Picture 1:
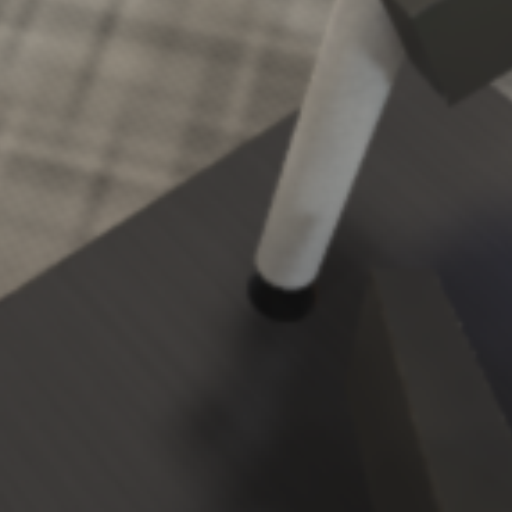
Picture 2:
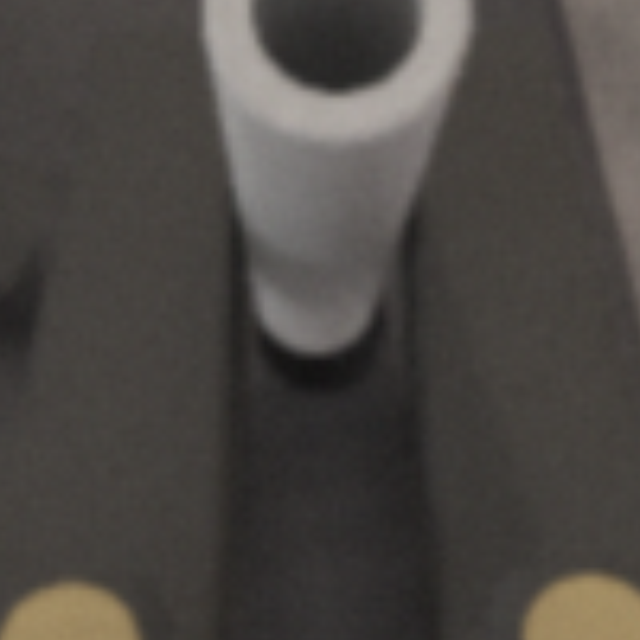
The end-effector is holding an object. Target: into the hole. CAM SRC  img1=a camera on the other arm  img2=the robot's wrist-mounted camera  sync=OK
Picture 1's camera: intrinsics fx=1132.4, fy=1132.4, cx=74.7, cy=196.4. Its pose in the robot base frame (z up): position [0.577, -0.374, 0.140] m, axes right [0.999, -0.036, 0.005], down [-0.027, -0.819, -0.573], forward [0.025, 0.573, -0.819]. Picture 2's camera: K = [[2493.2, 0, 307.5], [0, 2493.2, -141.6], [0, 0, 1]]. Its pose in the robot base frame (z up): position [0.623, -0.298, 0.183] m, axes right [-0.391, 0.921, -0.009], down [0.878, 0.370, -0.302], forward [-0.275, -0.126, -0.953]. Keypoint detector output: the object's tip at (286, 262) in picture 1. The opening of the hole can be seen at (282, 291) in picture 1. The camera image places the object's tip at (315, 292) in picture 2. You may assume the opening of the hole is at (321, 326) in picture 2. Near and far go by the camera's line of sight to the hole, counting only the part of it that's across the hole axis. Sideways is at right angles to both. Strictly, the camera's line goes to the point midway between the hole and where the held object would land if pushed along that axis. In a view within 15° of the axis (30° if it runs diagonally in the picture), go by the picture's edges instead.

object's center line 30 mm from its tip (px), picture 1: (349, 85)
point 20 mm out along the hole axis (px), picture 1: (311, 196)
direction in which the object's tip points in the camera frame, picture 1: [-0.05, 0.60, 0.80]
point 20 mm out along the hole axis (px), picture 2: (319, 282)
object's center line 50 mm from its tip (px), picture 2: (323, 192)
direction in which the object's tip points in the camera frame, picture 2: [0.00, 0.25, 0.97]
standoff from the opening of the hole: 8 mm
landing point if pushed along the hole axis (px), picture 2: (316, 309)
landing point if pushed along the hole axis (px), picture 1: (276, 296)
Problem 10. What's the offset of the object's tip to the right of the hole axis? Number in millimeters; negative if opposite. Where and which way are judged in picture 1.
-1
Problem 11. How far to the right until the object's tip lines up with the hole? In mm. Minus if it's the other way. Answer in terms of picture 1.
1
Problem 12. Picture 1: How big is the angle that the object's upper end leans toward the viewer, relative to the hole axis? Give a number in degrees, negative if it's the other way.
-3
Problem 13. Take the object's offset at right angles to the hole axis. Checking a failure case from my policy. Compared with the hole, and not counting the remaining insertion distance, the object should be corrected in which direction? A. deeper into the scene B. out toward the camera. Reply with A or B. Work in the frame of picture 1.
A
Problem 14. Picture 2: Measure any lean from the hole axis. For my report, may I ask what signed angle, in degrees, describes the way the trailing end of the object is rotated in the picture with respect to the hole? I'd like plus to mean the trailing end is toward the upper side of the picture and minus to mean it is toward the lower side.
-3°
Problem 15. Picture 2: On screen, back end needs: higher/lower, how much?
Higher, 3°
